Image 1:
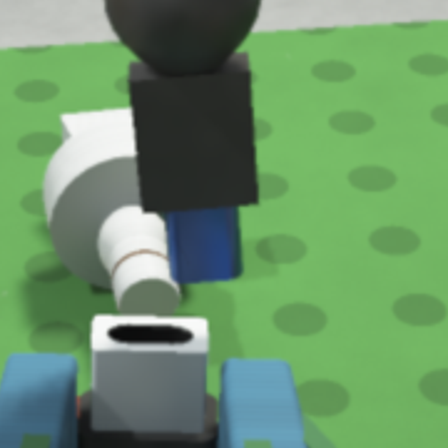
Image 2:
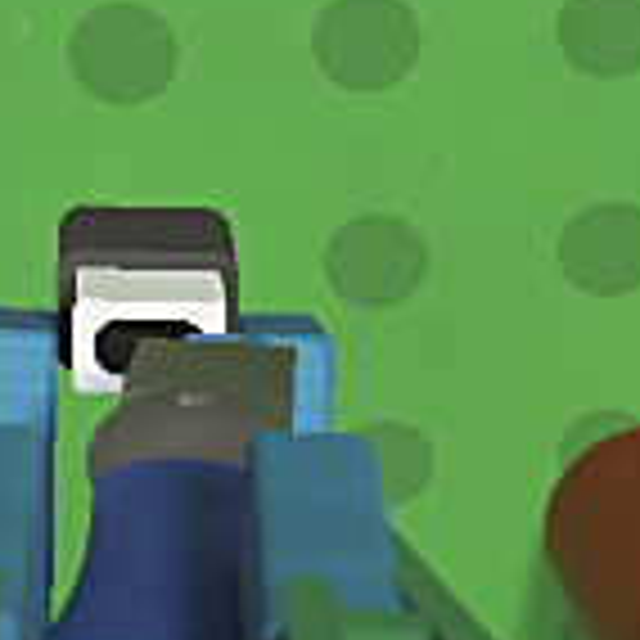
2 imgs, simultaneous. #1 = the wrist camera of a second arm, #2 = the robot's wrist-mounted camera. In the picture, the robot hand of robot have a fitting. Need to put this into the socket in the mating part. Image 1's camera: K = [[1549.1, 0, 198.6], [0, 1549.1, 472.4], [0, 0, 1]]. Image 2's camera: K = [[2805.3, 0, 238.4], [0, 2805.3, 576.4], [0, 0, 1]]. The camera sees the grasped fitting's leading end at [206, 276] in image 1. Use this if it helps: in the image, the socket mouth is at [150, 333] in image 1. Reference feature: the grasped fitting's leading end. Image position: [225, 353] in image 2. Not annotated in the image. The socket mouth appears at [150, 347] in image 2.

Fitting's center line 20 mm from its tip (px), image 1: [189, 78]
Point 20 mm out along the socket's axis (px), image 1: [154, 143]
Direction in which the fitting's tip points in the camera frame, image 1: [0.08, 0.85, 0.52]
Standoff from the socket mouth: 5.9 mm
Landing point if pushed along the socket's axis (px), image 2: [222, 331]
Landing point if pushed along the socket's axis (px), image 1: [204, 329]
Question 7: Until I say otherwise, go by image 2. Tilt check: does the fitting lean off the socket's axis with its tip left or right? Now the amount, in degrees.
Right, 6.7°
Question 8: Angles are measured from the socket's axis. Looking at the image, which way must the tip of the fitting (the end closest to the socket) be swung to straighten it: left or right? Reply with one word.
left
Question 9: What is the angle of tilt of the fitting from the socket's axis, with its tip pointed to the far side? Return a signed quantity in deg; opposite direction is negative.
2.1
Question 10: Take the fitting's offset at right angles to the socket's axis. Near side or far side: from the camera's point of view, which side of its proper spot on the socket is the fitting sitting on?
Near side
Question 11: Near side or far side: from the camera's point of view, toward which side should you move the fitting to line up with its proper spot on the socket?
Far side
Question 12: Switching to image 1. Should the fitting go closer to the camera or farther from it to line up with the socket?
Closer
